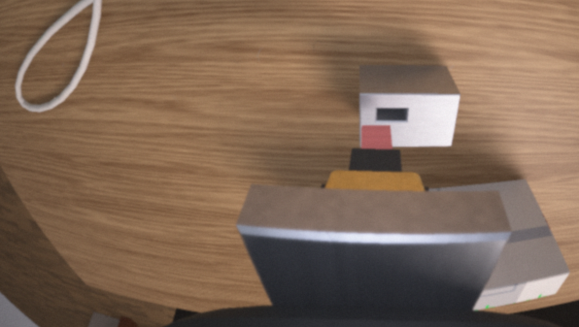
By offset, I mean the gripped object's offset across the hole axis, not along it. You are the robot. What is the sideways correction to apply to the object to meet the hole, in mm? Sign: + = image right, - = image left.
+6.4 mm
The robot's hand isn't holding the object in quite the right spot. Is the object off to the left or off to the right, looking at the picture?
It's off to the left.
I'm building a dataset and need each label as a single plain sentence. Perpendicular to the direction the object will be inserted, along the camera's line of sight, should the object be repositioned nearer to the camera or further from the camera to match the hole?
It should be repositioned further from the camera.
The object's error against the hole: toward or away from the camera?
Toward
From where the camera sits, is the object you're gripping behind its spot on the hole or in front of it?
In front
